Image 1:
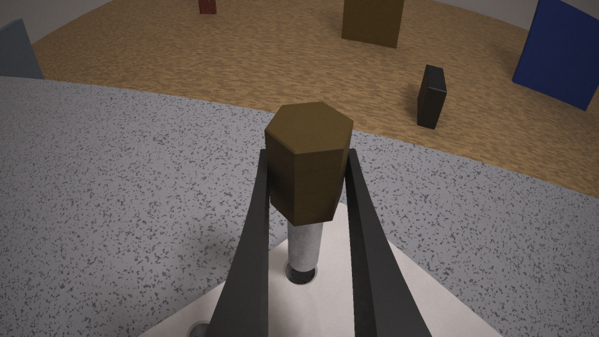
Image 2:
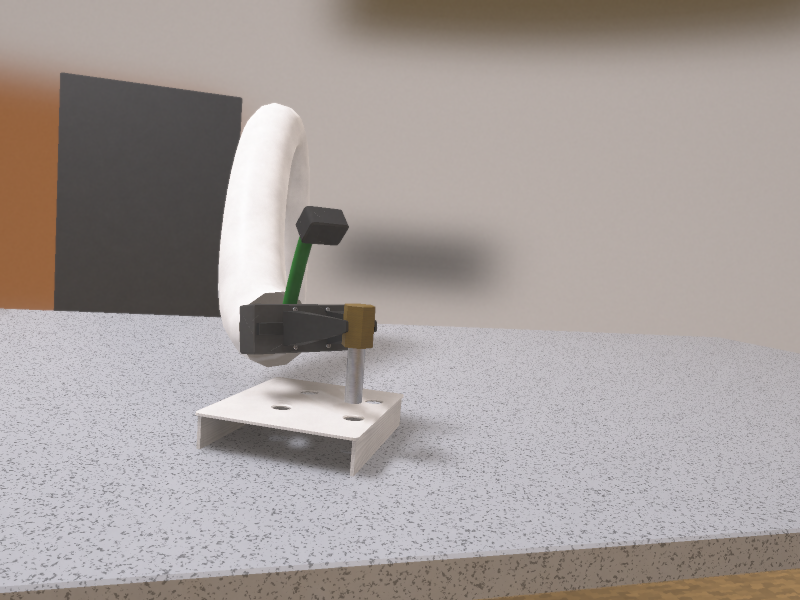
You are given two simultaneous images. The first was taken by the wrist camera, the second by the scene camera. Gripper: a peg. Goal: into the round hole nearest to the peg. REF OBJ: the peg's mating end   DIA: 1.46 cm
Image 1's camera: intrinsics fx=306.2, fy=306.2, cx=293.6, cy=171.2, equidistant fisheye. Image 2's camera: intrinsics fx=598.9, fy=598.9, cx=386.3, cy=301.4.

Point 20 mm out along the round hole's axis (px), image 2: [355, 394]
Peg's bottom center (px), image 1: [303, 258]
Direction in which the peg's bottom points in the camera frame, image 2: [-0.08, 0.99, 0.09]
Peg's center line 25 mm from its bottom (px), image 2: [355, 371]
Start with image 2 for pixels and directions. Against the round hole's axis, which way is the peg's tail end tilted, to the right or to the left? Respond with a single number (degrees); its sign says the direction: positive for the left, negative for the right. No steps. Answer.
0.0
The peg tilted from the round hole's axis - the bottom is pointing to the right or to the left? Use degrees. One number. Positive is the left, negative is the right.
0.0
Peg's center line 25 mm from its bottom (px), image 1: [304, 230]
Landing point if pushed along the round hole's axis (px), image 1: [302, 270]
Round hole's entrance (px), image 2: [353, 417]
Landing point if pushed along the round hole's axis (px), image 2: [351, 417]
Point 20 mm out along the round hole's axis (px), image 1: [300, 251]
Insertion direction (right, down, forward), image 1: [0.00, 0.70, 0.72]
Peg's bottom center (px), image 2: [353, 401]
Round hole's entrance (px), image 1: [300, 269]
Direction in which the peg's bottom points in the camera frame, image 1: [0.00, 0.70, 0.72]
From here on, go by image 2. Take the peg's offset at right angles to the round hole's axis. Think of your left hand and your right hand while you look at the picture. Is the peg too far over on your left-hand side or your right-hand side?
It's too far over on the left-hand side.
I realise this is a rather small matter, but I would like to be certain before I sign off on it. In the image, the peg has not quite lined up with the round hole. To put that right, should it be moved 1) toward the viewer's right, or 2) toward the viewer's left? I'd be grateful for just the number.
1
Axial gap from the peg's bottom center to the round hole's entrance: 13.7 mm
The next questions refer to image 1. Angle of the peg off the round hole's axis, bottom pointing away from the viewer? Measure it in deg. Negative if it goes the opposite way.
0.0
